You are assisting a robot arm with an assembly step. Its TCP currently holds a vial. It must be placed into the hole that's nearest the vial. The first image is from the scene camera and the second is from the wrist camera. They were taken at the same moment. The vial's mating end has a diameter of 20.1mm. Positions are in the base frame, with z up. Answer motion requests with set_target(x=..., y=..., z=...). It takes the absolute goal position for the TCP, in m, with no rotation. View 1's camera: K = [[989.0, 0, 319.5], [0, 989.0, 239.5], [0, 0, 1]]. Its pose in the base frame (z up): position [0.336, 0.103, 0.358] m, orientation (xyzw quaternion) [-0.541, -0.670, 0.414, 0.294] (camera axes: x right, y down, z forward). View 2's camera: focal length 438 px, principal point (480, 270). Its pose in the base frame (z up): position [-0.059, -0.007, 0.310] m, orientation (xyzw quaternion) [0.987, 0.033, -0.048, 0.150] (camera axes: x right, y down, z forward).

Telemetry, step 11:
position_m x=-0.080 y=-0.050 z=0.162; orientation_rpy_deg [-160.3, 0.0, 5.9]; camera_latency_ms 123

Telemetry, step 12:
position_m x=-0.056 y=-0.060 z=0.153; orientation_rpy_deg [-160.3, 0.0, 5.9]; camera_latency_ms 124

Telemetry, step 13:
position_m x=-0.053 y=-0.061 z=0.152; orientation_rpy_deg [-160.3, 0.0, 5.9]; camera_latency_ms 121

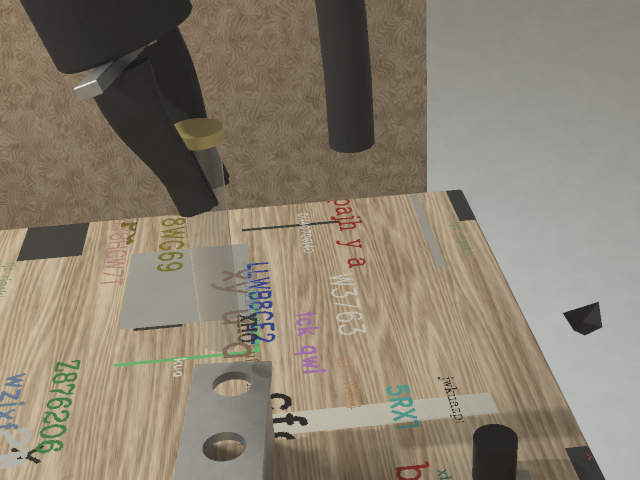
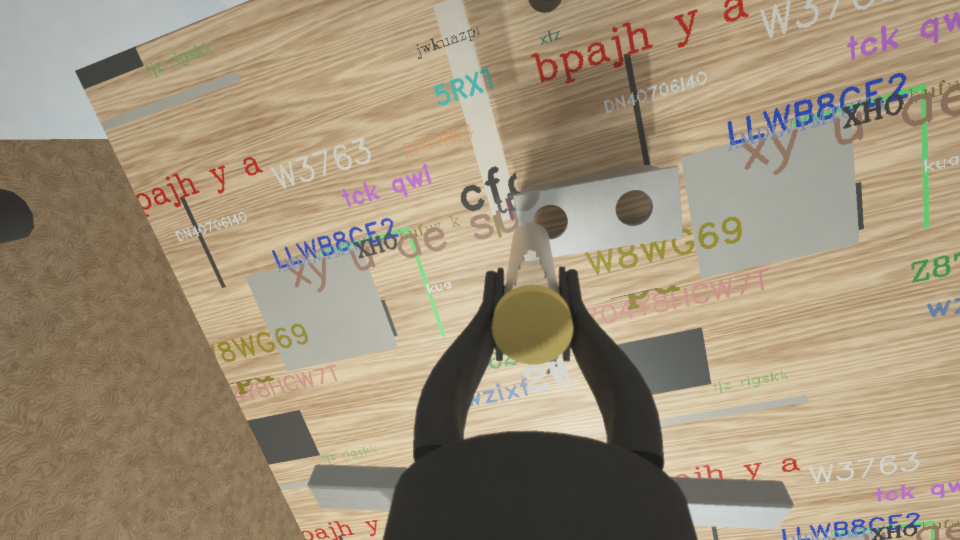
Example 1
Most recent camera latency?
121 ms

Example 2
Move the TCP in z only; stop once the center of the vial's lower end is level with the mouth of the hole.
set_target(x=-0.053, y=-0.061, z=0.134)

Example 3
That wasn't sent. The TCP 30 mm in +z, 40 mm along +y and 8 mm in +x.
set_target(x=-0.045, y=-0.021, z=0.182)
